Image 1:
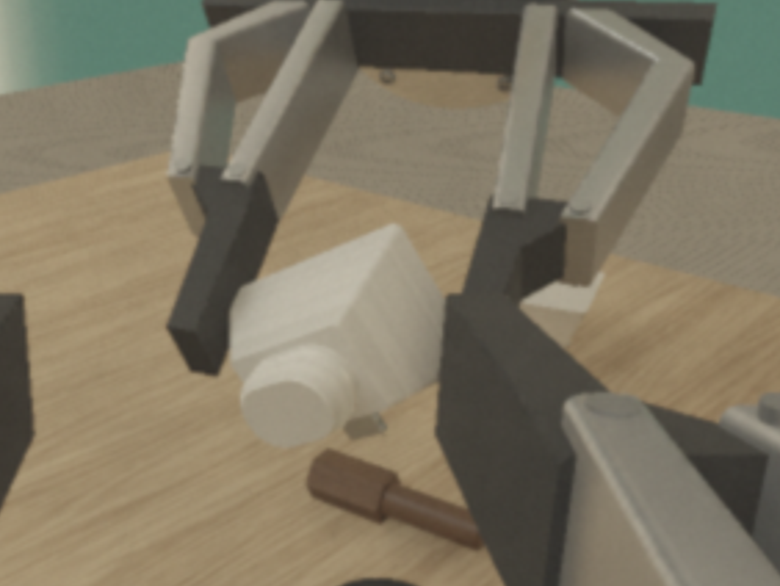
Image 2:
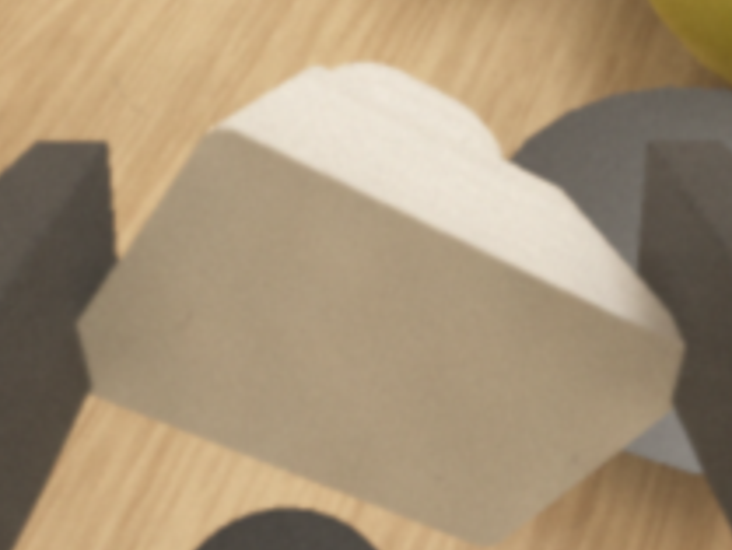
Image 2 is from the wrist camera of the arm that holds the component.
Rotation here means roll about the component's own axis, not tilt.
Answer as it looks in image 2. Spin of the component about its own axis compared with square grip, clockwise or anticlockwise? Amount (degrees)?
clockwise, 31.2°
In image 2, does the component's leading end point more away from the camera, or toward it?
away
